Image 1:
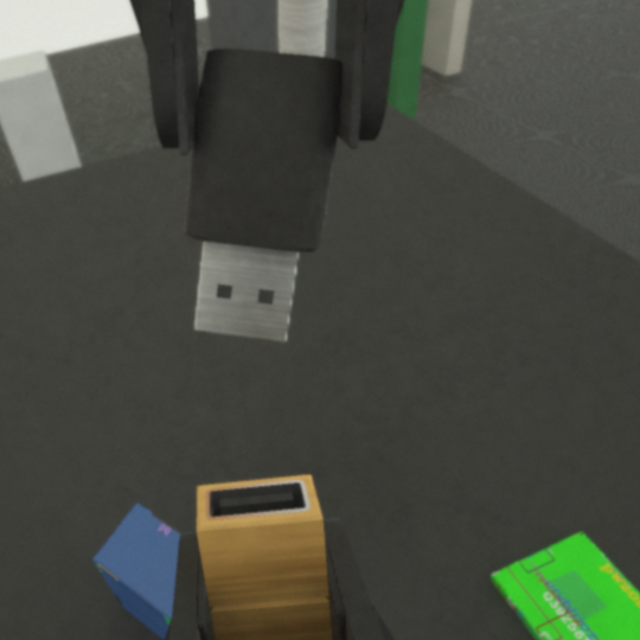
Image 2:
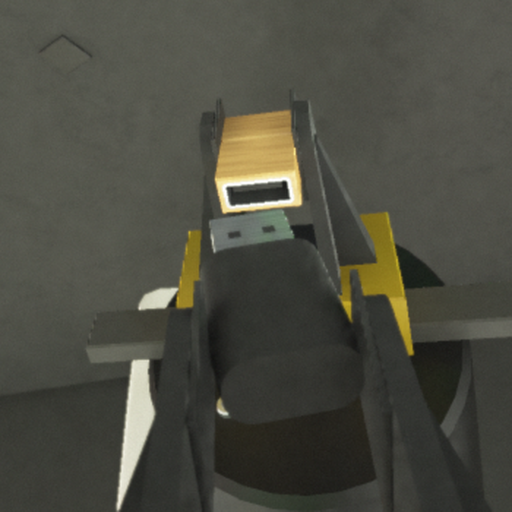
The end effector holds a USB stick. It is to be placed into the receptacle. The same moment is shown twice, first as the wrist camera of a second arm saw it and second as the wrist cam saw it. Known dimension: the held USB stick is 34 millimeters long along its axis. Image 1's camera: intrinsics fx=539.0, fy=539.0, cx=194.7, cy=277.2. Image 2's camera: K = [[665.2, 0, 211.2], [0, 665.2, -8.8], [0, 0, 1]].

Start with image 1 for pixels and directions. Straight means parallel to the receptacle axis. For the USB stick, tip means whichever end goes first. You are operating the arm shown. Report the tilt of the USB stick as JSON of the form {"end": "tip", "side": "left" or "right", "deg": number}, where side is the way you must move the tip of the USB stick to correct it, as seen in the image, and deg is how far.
{"end": "tip", "side": "right", "deg": 13.5}

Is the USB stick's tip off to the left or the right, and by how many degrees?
The left, 13.5°

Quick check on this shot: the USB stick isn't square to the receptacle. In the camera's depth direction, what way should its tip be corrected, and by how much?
Away from the camera, 8.4°

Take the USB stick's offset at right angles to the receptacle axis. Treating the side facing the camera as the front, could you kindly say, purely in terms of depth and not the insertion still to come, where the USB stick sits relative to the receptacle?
Behind it

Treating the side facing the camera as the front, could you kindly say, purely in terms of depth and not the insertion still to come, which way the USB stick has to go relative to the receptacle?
Toward the front
